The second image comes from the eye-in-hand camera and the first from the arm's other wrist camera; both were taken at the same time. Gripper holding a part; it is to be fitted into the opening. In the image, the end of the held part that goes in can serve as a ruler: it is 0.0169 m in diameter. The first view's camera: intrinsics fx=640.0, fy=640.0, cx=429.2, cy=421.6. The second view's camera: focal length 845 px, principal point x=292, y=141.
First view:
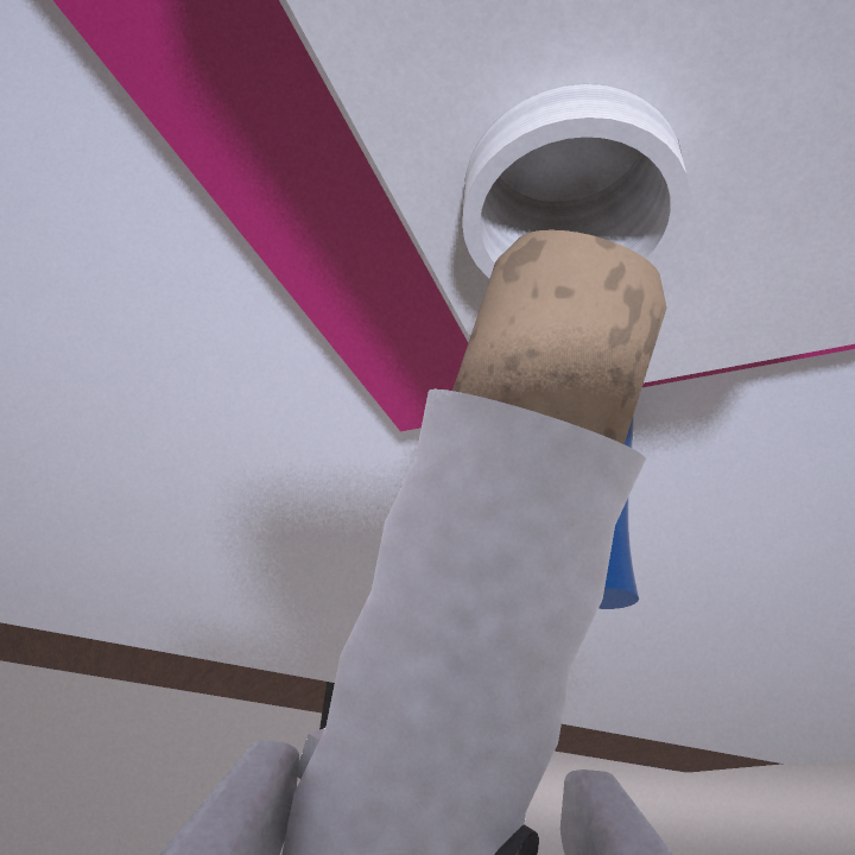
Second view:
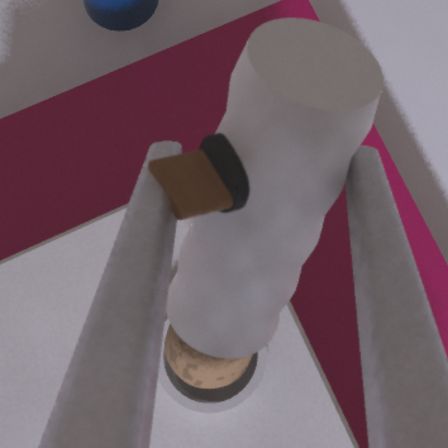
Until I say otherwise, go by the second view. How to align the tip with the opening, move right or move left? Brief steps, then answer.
Tip at x=205, y=355, opening at x=210, y=354
Gap along the axis ≈ 6.8 mm
Pushed straight in, it lands at x=206, y=356
Its miss has a component of 3.9 px left
Scale that way ≈ 4.91 px/mm
Offset = 3.9 / 4.91 = 0.8 mm
Answer: Right
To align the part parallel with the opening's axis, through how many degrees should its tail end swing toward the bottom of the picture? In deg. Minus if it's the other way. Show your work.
Tip at x=205, y=355
50 mm back along its center line: x=269, y=186
If it were straight, that would be at x=184, y=345
The difference has a component of 166.9 px toward the top of the picture
At about 6.73 px/mm, that's 166.9 / 6.73 = 24.8 mm
Its tail end leans asin(24.8 / 50) = 30° that way, so its tip points toward the bottom of the picture
Answer: +30
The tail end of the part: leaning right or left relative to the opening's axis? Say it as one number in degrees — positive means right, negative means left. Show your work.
Tip at x=205, y=355
50 mm back along its center line: x=269, y=186
If it were straight, that would be at x=184, y=345
The difference has a component of 79.1 px right
At about 6.74 px/mm, that's 79.1 / 6.74 = 11.7 mm
Its tail end leans asin(11.7 / 50) = 14° that way, so its tip points left
Answer: +14
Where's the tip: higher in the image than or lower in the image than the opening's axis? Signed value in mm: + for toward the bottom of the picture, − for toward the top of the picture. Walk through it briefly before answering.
Tip at x=205, y=355, opening at x=210, y=354
Gap along the axis ≈ 6.8 mm
Pushed straight in, it lands at x=206, y=356
Its miss has a component of 2.5 px toward the bottom of the picture
Scale that way ≈ 5.04 px/mm
Offset = 2.5 / 5.04 = 0.5 mm
Answer: +0.5
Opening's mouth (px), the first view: x=572, y=223
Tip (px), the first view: x=585, y=264
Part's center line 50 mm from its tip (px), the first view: x=424, y=766
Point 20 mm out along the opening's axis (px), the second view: x=205, y=350
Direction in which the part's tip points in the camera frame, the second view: [-0.27, 0.70, 0.66]
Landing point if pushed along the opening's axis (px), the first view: x=581, y=220
